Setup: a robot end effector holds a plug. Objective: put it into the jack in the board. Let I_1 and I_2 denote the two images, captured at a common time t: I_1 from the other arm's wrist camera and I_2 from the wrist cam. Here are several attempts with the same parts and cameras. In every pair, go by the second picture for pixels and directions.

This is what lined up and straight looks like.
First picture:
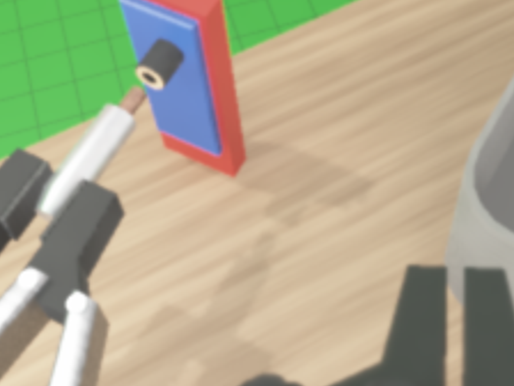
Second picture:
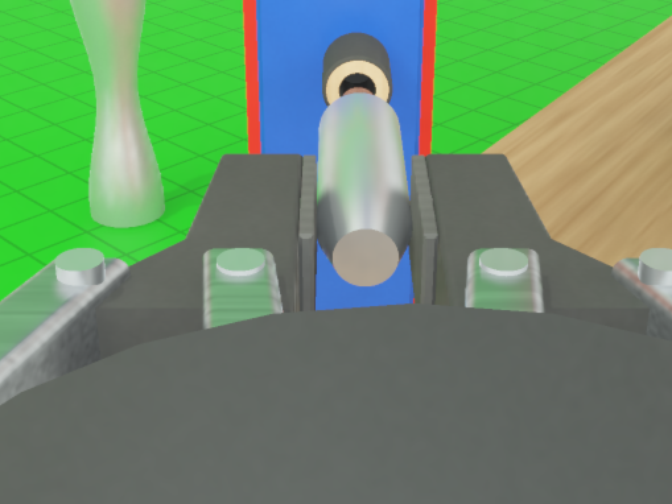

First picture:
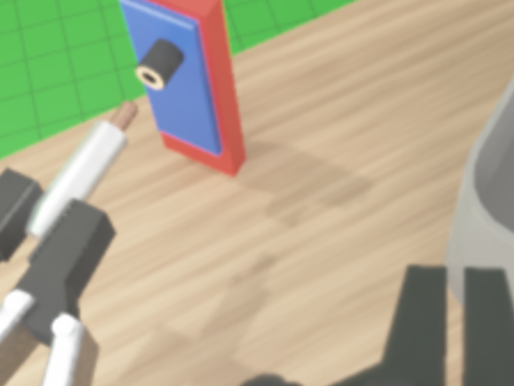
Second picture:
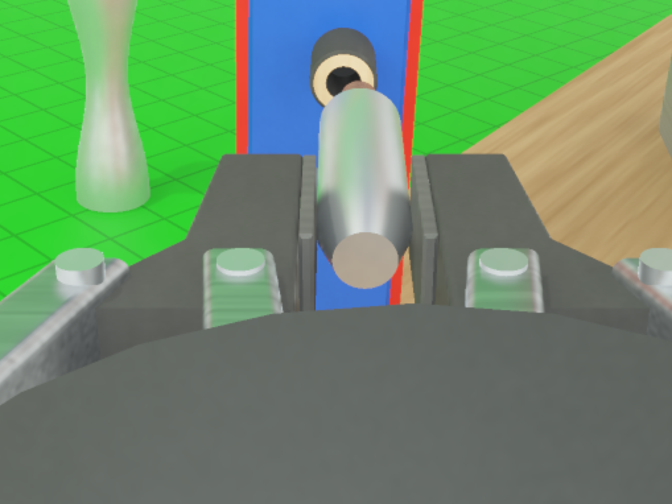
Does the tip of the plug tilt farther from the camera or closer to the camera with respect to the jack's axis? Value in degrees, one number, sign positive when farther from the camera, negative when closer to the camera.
-2

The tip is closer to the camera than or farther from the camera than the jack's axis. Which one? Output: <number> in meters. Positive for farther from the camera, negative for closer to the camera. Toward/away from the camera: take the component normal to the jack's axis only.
-0.0024

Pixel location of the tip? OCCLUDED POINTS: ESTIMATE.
(358,95)

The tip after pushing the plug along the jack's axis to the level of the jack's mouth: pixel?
(357,68)

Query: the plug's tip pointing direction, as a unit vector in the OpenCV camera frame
[0.00, -0.48, 0.88]
